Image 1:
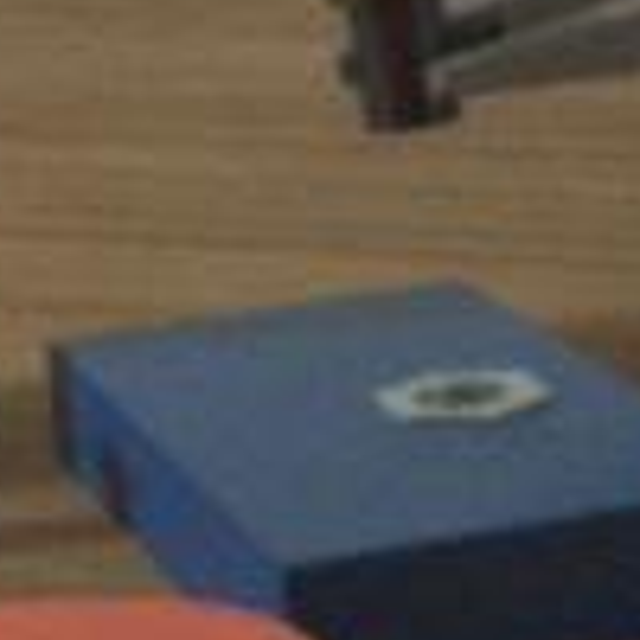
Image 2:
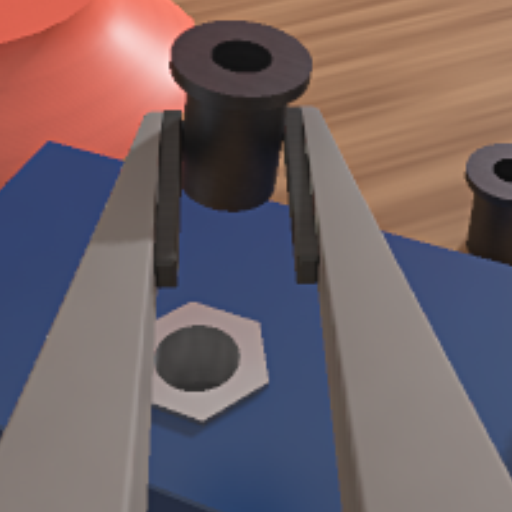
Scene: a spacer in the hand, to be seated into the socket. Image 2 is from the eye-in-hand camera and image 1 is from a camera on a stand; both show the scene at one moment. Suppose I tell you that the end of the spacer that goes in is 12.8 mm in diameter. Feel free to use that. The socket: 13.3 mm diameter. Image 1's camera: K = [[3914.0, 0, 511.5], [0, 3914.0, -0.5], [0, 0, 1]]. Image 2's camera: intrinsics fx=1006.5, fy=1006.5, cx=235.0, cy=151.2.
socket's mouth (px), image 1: [462, 394]
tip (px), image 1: [414, 126]
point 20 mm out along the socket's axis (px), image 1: [451, 244]
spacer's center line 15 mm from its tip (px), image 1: [396, 12]
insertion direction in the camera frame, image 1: [0.07, 0.98, 0.17]
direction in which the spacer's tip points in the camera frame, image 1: [0.15, 0.98, 0.09]
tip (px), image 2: [227, 180]
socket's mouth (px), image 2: [196, 357]
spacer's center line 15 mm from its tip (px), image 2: [238, 86]
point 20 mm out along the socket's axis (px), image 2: [190, 263]
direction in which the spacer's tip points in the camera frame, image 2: [-0.09, 0.79, 0.60]
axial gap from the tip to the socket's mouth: 35.1 mm
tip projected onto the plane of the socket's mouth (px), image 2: [233, 357]
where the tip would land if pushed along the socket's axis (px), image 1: [434, 387]
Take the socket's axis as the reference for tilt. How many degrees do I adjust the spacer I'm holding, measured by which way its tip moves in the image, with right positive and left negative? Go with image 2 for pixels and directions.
7°
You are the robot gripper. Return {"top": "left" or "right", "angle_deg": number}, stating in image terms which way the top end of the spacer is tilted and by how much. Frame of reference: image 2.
{"top": "right", "angle_deg": 7}
